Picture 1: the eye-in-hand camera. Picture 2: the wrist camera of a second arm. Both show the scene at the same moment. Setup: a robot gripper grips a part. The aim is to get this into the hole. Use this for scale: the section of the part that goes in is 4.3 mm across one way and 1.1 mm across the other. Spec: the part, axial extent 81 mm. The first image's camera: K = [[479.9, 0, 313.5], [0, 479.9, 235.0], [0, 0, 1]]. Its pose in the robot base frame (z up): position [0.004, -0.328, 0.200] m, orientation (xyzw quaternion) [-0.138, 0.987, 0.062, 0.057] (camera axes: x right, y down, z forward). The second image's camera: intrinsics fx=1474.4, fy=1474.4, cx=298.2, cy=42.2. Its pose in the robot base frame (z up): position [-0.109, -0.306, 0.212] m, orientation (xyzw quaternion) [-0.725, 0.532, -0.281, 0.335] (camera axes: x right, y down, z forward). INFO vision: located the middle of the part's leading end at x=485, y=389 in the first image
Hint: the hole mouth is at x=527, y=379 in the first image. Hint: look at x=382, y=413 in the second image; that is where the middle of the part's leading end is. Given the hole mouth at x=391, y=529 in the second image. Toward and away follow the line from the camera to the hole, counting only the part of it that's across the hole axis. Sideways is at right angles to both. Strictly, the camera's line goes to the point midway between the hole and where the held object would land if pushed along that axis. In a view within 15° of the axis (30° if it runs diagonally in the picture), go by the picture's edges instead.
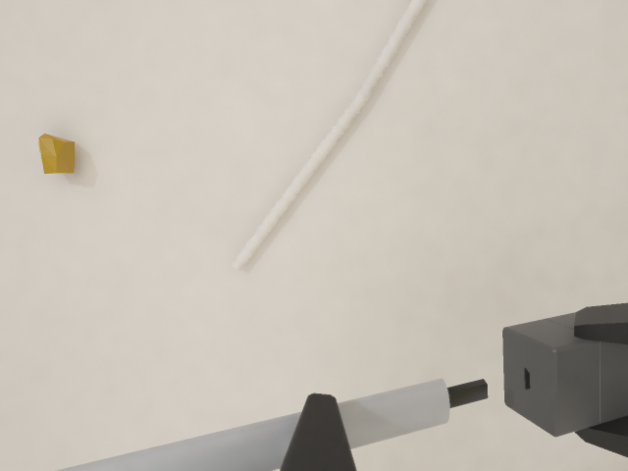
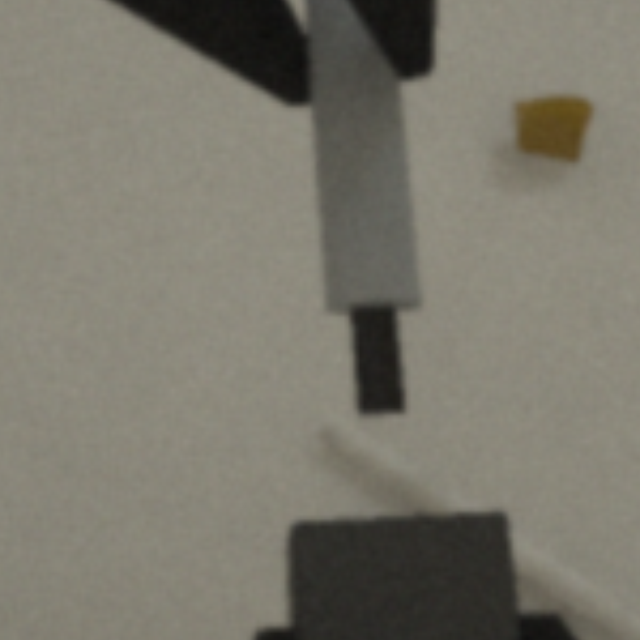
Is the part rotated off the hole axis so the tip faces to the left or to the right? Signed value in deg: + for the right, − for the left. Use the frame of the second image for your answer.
0
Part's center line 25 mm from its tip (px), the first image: x=366, y=420
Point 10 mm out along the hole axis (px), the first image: x=484, y=390
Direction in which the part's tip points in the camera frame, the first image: [0.95, -0.12, 0.29]
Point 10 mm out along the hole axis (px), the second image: x=381, y=409
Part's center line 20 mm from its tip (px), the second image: x=364, y=196
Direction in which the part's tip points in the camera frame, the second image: [0.06, 0.89, -0.44]
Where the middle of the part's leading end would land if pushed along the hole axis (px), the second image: x=392, y=529
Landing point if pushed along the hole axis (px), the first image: x=527, y=379
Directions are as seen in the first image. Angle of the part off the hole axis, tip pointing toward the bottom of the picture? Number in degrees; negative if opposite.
0
